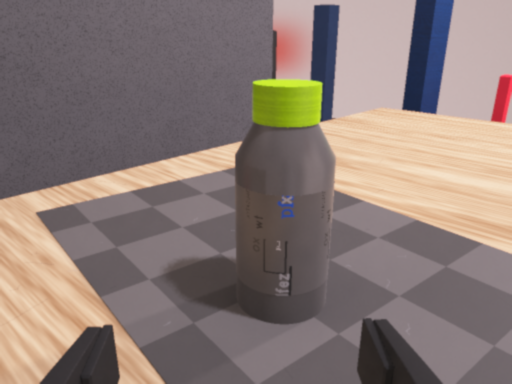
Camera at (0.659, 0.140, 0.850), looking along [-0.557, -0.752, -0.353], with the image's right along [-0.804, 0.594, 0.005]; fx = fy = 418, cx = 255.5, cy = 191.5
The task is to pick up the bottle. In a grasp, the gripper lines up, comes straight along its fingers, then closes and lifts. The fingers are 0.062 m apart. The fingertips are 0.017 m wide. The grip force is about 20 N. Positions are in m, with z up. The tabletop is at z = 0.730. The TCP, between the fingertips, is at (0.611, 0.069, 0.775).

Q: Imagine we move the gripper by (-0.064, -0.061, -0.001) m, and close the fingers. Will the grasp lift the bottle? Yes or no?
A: Yes

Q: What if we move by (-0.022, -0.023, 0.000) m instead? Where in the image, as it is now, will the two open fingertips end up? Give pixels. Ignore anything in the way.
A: (158, 281) and (347, 277)

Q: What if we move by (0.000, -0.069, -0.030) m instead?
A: (66, 311) and (220, 308)

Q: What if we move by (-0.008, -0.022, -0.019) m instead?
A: (126, 349) and (319, 344)

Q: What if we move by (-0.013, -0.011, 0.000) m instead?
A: (147, 311) and (359, 306)
